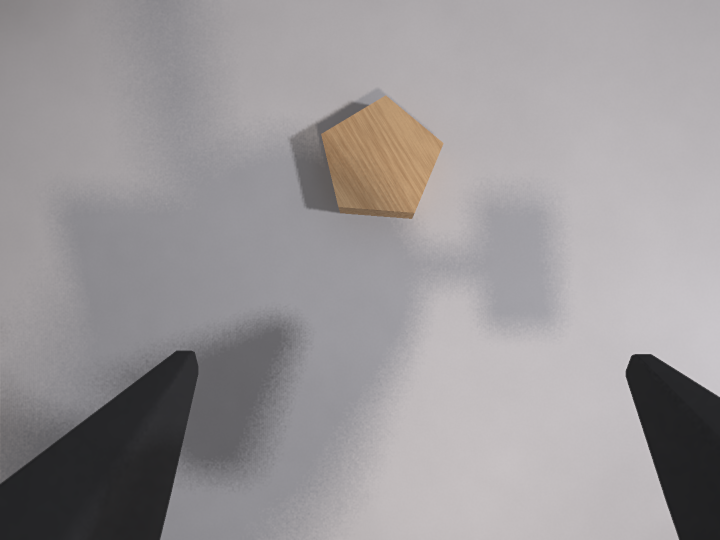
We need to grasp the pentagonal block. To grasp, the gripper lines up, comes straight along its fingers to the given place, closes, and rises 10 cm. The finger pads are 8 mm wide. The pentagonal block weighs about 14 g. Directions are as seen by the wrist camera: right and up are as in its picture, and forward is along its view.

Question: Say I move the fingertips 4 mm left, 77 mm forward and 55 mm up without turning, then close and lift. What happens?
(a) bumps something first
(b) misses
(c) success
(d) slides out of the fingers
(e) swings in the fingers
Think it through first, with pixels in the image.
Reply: Open fingertips: (243, 184) and (521, 184)
Their height above the table: 24 mm
Way in: clear.
Between the pads: nothing. They close 9 mm short of it.
Answer: b

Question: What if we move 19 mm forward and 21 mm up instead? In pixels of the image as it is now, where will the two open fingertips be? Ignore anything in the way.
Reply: (216, 275) and (595, 276)

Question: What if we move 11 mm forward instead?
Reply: (208, 353) and (608, 356)
